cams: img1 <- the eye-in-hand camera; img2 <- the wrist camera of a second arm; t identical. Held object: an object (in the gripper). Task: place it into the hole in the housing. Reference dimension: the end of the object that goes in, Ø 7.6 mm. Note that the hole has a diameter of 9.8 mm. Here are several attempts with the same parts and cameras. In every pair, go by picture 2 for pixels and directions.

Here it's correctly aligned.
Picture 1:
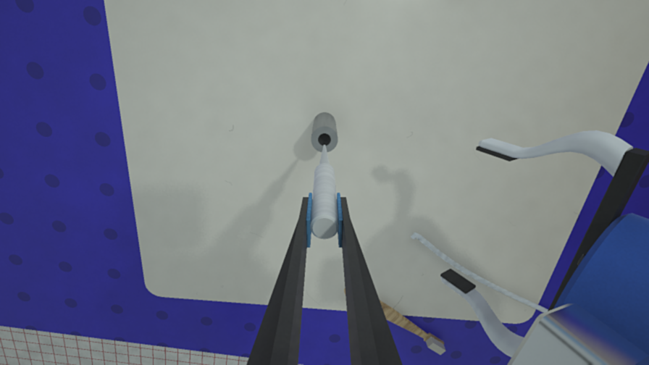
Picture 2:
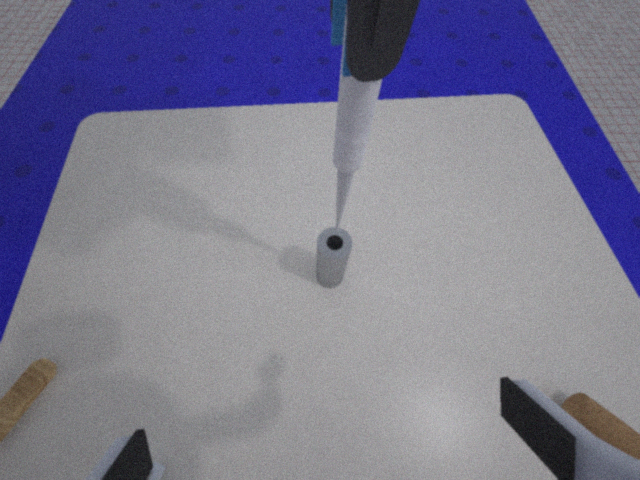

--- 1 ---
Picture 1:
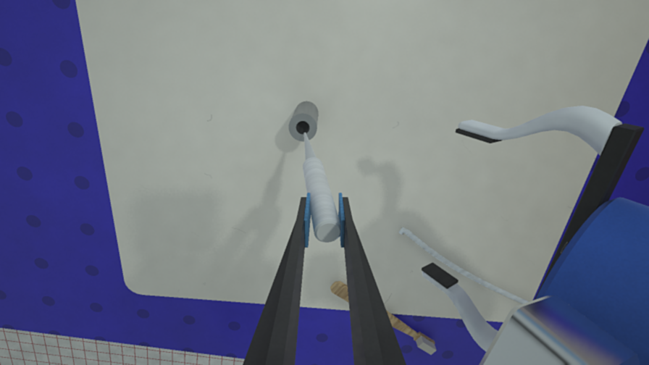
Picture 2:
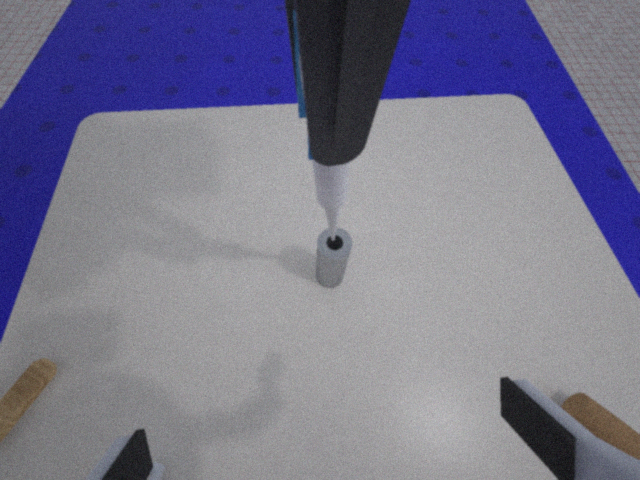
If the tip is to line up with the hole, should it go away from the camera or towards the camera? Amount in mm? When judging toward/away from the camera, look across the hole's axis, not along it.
2.5 mm away
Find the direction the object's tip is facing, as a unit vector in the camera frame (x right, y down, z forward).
[0.05, 0.30, 0.95]

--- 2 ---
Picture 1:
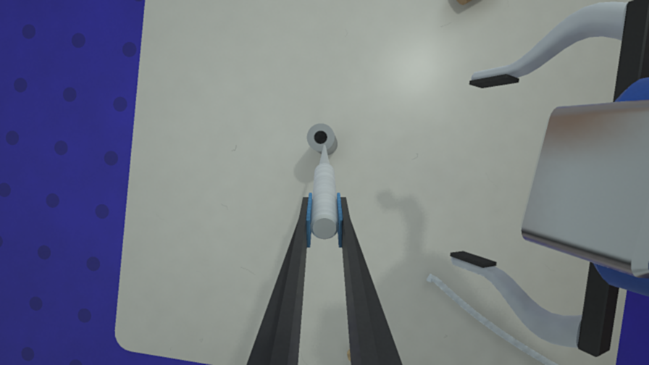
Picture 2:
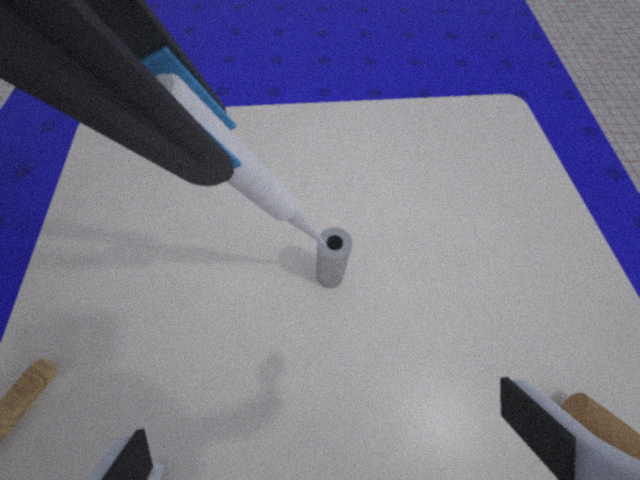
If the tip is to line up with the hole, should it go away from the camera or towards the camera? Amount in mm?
5.6 mm away
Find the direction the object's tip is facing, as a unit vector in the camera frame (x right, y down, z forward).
[0.32, 0.28, 0.91]
